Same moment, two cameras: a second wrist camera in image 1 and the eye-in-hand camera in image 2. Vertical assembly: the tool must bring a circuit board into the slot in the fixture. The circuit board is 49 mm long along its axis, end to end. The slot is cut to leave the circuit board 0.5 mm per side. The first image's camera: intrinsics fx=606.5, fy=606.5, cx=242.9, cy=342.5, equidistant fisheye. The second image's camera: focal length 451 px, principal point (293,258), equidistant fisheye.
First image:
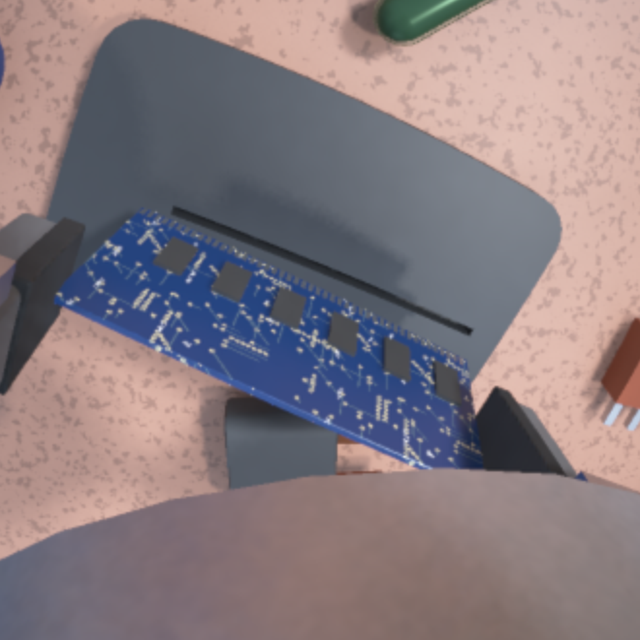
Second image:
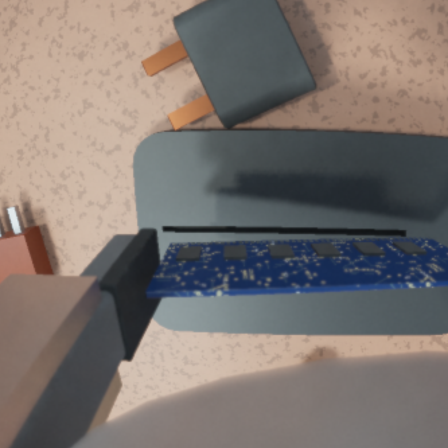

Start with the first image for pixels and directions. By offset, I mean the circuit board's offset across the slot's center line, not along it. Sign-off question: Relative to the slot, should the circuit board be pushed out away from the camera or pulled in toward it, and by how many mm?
Out away from the camera, 4 mm

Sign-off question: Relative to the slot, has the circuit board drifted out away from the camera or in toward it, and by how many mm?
In toward the camera, 4 mm

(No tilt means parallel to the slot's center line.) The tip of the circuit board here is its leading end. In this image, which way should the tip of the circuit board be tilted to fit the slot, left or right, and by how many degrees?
Left, 10.2 degrees

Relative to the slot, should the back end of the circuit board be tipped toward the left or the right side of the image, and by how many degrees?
Toward the right side, 10.2 degrees

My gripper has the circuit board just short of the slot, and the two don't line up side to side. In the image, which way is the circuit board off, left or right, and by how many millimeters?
Left, 7 mm

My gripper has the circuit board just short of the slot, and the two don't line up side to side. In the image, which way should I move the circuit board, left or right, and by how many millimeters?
Right, 7 mm
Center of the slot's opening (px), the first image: (332,273)
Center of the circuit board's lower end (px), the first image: (308,285)
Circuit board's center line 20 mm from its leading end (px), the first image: (298,324)
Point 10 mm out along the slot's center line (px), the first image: (336,288)
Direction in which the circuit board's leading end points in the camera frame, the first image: [0.21, -0.52, 0.83]
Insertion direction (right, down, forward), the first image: [0.04, -0.50, 0.87]
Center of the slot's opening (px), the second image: (283,230)
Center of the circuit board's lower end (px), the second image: (305,241)
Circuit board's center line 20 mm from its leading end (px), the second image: (316,256)
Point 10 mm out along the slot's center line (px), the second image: (282,239)
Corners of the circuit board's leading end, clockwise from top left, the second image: (177,242), (423,237), (422,241), (177,247)
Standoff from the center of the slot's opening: 14 mm
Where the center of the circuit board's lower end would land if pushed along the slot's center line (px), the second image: (304,229)
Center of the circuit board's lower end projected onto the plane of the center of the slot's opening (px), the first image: (305,264)

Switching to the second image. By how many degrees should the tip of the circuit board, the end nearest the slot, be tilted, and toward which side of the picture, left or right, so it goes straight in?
8.4° to the right

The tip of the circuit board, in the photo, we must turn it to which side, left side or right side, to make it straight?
right
